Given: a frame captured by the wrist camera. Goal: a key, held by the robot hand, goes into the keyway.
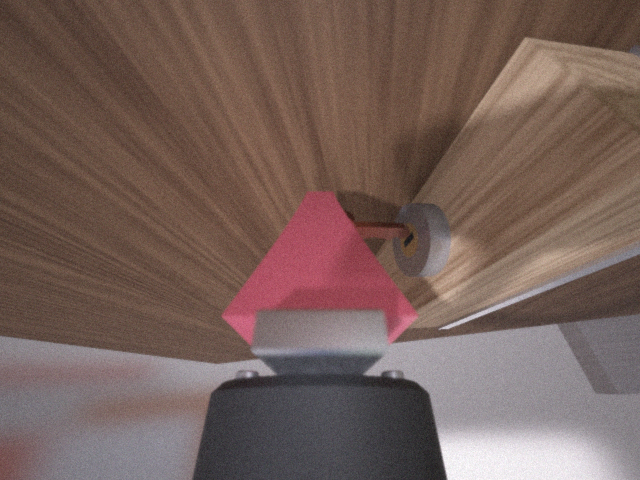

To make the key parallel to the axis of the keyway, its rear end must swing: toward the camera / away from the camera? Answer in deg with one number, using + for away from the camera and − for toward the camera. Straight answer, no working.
-7
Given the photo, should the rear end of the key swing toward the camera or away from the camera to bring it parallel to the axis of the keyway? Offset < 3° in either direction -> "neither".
toward
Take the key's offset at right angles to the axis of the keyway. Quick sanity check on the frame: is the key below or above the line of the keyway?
Above
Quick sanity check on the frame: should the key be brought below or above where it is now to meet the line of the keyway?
Below
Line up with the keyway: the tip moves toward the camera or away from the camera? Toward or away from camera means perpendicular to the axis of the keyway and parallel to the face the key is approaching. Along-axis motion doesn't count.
away
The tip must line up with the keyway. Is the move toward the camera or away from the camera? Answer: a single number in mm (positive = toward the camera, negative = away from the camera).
-4.4
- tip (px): (408, 232)
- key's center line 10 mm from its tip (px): (384, 231)
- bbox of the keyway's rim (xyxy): [403, 231, 414, 248]
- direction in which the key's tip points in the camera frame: [1.00, 0.03, 0.04]
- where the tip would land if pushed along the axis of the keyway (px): (414, 232)
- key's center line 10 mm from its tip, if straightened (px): (385, 232)
